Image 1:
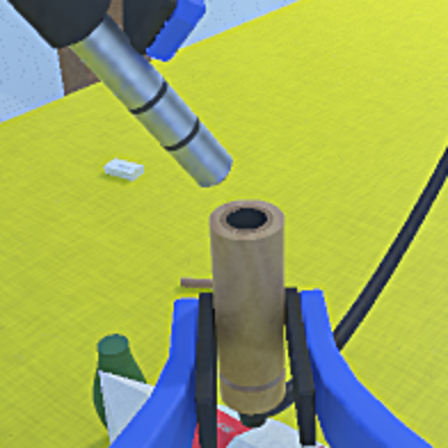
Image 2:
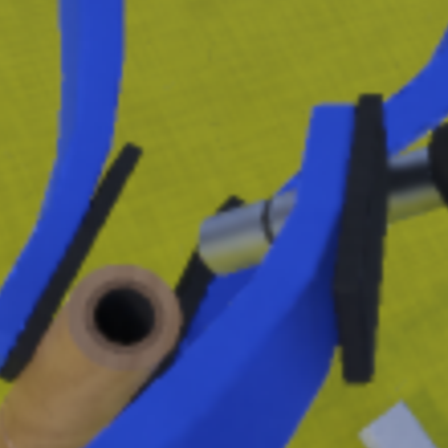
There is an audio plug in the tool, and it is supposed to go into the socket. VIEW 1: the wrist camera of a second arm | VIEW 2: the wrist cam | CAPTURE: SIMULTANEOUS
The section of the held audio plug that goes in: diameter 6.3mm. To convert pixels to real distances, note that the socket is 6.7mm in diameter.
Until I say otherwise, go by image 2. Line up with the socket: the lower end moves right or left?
left

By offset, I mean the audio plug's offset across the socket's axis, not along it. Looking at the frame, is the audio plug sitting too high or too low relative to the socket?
Too high

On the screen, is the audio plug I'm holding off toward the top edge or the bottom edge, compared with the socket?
top
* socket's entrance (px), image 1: [246, 219]
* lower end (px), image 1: [218, 174]
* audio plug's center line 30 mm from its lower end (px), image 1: [80, 21]
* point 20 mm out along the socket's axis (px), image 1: [242, 104]
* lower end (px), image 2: [210, 248]
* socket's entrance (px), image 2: [124, 316]
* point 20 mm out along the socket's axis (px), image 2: [180, 238]
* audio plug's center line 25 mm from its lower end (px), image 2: [411, 184]
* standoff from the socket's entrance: 11.4 mm
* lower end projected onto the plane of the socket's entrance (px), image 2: [178, 290]
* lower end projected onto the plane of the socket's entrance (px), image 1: [221, 238]
